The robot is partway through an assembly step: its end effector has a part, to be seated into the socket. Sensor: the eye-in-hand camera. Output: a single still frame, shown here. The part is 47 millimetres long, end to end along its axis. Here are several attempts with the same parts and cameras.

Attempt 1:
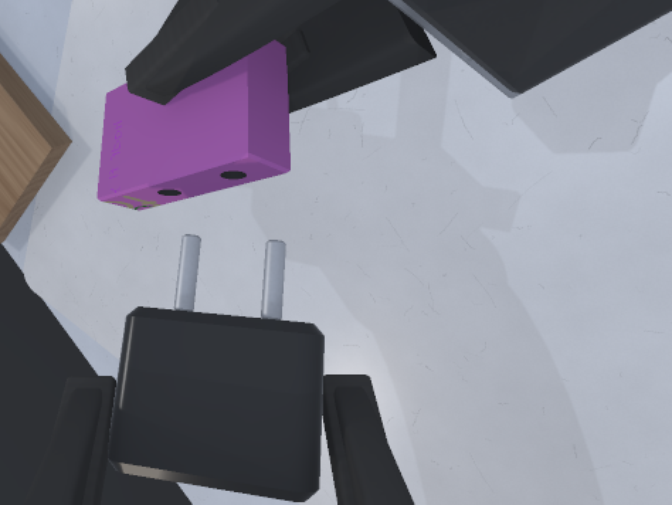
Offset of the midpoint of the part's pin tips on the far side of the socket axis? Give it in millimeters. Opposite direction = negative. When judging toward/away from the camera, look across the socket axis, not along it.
9

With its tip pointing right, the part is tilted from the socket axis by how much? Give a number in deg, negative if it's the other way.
5

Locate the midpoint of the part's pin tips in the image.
(233, 238)

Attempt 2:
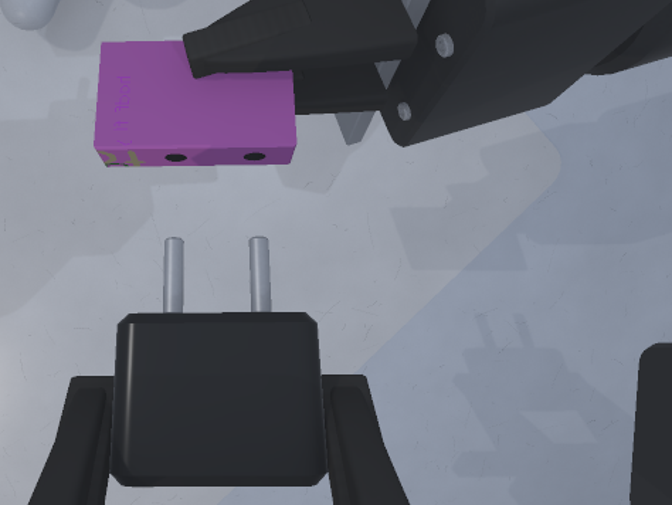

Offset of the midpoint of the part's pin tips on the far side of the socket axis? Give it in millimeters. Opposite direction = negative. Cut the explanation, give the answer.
-2

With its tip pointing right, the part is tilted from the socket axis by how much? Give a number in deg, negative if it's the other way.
0

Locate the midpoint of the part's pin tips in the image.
(216, 238)

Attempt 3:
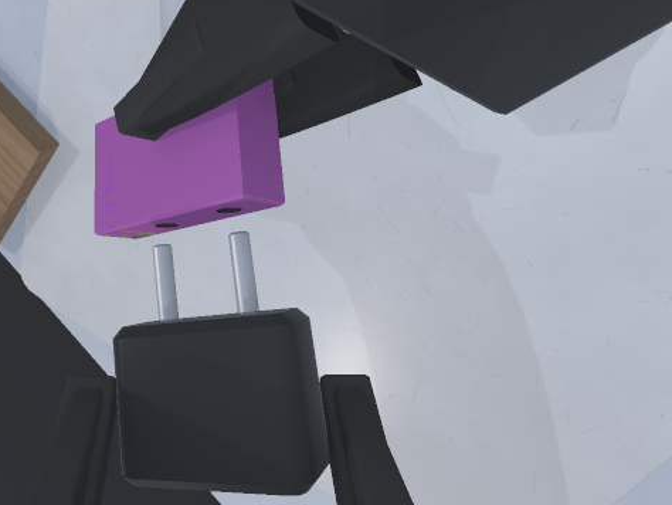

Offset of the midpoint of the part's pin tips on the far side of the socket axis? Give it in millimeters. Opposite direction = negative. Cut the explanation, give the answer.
3

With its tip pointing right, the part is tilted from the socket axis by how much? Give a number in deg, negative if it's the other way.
-3

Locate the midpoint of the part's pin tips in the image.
(198, 238)

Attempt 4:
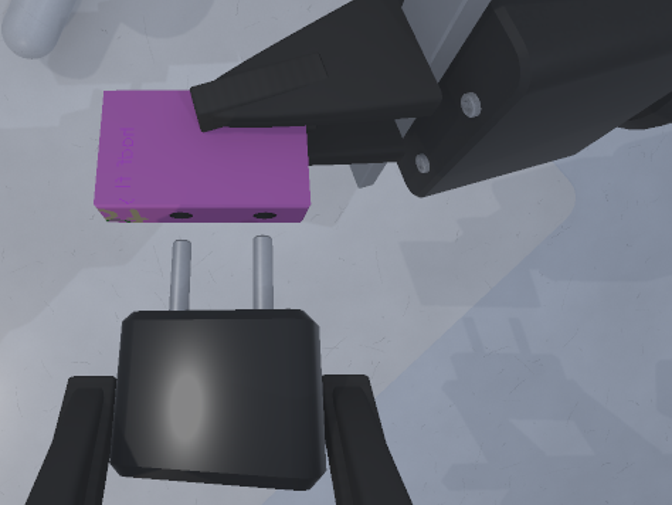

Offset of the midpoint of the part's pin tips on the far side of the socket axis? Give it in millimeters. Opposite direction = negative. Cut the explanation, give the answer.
3

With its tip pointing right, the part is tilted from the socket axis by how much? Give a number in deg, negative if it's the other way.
1

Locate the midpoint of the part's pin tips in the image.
(221, 239)

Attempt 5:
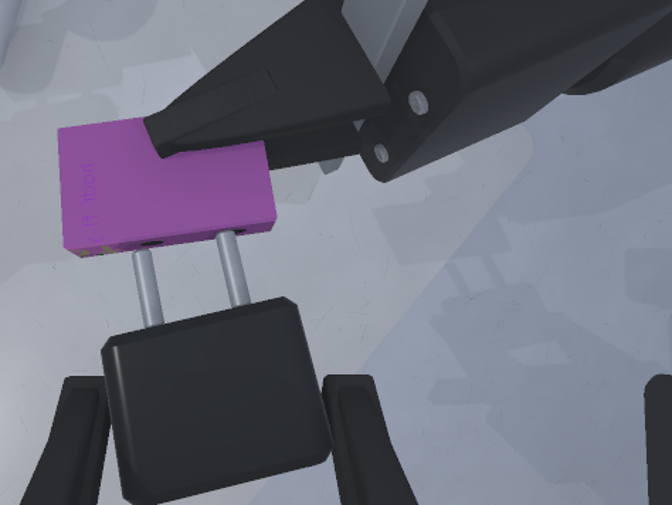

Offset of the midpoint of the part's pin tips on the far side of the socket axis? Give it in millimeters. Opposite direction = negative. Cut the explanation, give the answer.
-3

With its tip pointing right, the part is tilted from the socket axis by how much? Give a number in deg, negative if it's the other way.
-5

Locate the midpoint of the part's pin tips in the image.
(182, 241)

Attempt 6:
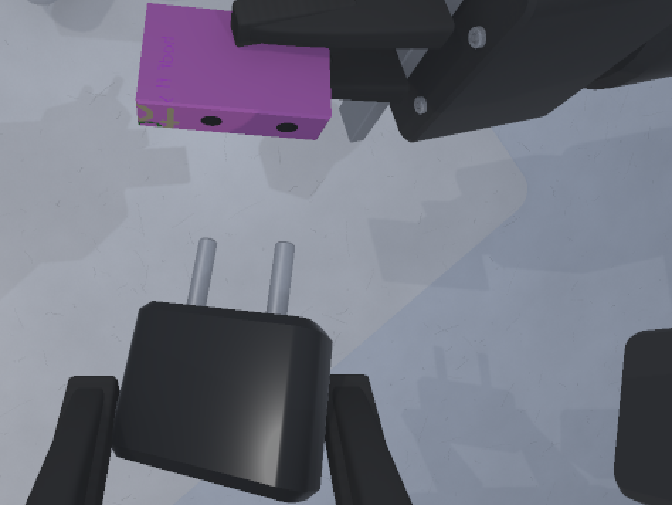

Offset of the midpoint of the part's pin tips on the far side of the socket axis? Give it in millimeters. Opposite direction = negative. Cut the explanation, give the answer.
0

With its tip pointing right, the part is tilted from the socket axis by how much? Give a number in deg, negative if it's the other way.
7

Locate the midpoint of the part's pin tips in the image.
(245, 241)
